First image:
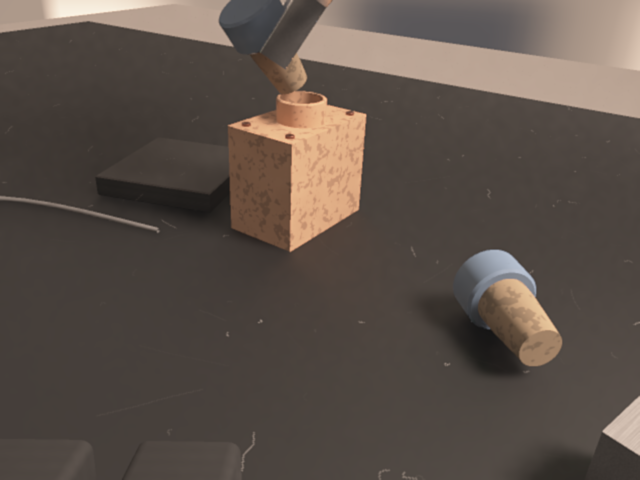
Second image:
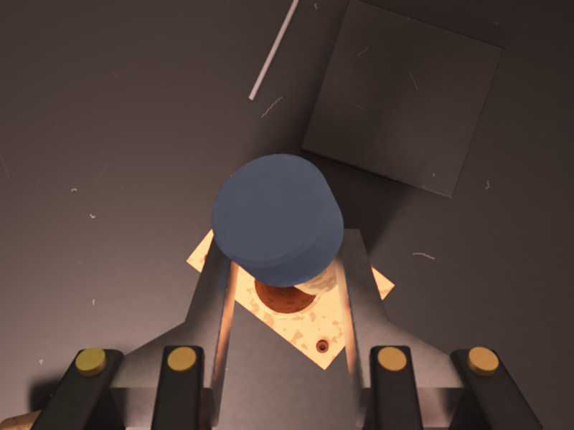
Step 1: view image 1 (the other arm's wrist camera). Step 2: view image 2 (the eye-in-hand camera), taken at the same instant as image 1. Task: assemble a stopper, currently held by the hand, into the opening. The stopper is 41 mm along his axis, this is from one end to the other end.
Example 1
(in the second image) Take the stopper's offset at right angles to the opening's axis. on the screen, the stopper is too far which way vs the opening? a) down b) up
b

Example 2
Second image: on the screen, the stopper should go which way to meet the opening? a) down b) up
a
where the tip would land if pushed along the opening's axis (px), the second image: [316, 267]

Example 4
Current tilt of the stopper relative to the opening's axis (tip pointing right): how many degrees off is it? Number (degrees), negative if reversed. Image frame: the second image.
18

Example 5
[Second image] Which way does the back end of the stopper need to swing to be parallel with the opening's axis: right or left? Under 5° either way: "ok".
right
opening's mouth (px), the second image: [287, 281]

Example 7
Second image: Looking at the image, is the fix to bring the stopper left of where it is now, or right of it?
The fix is to bring it left.

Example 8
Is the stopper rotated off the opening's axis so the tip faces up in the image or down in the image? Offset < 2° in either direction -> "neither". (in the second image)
down

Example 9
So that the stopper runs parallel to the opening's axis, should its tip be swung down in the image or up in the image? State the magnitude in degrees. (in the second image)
up, 28°
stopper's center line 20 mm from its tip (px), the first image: [270, 47]
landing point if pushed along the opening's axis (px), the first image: [292, 92]
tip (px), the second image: [317, 270]
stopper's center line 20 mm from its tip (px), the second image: [297, 243]
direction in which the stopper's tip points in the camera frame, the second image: [0.31, 0.43, 0.85]
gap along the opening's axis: 4 mm
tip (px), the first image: [292, 82]
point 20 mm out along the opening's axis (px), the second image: [287, 298]
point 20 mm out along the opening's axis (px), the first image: [302, 50]
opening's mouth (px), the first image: [301, 97]
